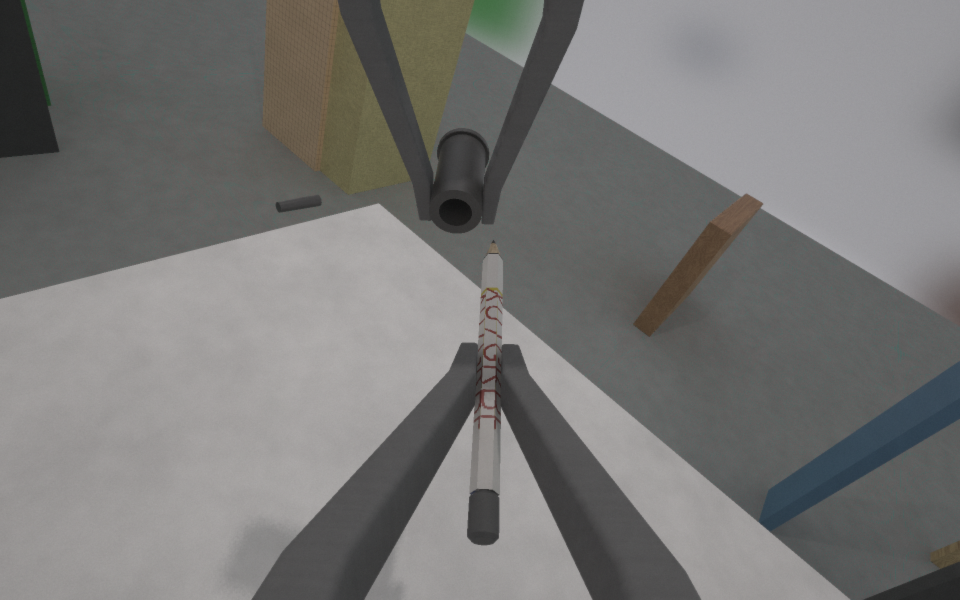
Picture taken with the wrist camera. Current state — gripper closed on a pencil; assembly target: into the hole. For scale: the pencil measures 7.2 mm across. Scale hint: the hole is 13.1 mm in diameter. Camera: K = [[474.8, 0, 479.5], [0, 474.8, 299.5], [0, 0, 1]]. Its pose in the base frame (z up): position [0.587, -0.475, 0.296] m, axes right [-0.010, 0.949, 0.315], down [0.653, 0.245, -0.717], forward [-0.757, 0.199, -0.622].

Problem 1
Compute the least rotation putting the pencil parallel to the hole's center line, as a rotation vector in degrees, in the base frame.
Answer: [0, 0, 0]
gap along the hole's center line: 16.1 mm
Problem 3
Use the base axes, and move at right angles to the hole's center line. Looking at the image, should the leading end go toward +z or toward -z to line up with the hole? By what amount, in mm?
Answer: -z, 4.3 mm
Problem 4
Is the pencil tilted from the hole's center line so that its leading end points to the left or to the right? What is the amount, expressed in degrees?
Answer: 0.0 degrees
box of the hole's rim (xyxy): [438, 198, 471, 225]
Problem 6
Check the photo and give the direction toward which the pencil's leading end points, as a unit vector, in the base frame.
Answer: [-0.99, 0.00, 0.11]
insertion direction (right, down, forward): [0.04, -0.72, 0.69]
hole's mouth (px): (455, 212)
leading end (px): (493, 240)
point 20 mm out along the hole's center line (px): (451, 245)
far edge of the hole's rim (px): (454, 225)
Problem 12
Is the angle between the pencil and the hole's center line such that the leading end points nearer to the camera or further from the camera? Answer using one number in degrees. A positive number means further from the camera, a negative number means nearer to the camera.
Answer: 0.0
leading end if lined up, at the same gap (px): (452, 238)
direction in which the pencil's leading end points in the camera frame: [0.04, -0.72, 0.69]
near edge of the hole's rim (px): (456, 198)
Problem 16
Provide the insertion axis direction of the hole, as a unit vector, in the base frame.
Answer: [-0.99, 0.00, 0.11]
